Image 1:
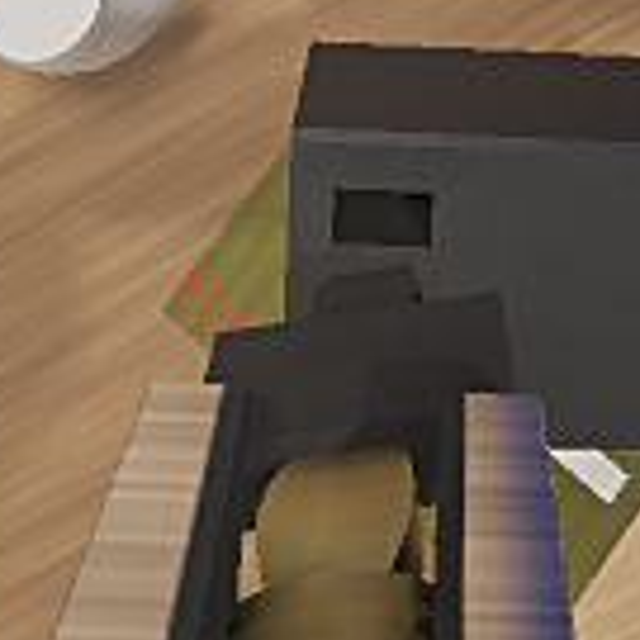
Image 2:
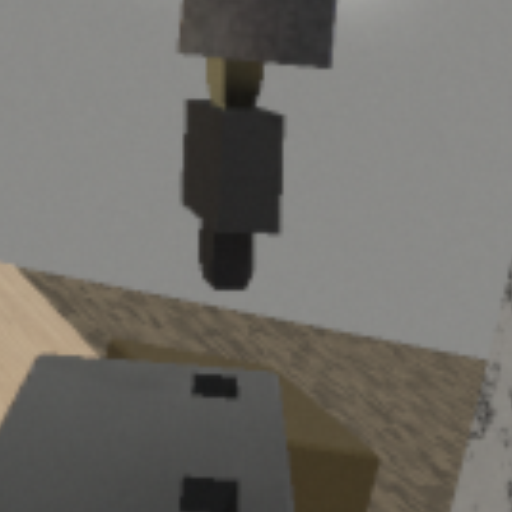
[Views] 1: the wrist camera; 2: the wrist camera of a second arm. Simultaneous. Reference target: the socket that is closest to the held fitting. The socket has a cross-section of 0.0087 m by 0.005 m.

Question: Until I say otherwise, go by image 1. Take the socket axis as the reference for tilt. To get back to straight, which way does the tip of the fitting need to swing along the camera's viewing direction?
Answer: Away from the camera

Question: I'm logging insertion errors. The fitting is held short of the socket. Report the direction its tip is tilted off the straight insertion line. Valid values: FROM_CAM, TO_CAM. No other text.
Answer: TO_CAM

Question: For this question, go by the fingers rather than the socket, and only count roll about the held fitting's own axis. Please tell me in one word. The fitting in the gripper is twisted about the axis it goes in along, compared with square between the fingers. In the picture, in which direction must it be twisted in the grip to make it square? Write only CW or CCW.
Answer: CW

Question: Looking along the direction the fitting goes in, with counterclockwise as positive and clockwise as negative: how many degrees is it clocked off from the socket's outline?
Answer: 12°

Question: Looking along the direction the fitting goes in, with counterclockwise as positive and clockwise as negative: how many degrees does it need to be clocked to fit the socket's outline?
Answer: -12°

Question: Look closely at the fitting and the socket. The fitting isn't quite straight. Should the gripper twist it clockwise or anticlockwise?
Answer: clockwise
